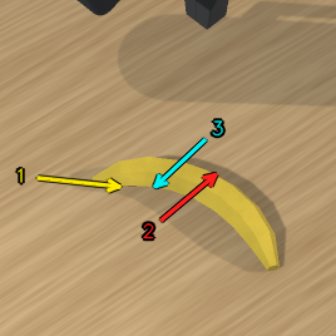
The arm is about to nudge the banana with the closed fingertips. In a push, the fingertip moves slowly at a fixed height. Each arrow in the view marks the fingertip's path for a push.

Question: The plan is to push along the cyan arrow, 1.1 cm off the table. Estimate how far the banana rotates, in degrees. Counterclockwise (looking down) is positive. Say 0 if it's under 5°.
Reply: 29
